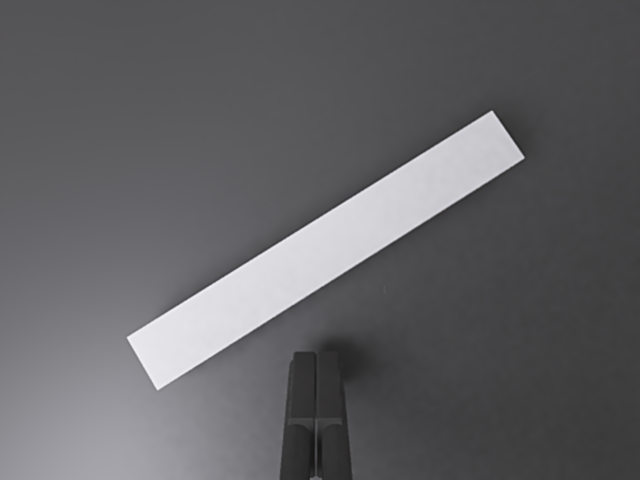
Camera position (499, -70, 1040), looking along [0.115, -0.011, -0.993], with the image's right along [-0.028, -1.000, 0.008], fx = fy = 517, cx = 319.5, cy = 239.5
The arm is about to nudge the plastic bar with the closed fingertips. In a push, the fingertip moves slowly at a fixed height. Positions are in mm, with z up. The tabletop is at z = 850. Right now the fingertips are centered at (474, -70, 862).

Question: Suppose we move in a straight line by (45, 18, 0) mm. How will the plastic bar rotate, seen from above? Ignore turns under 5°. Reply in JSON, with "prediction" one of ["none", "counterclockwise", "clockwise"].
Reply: {"prediction": "clockwise"}

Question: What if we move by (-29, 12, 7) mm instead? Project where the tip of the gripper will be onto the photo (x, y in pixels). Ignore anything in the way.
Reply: (280, 474)

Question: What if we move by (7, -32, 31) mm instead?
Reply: (429, 363)

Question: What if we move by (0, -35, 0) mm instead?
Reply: (419, 373)
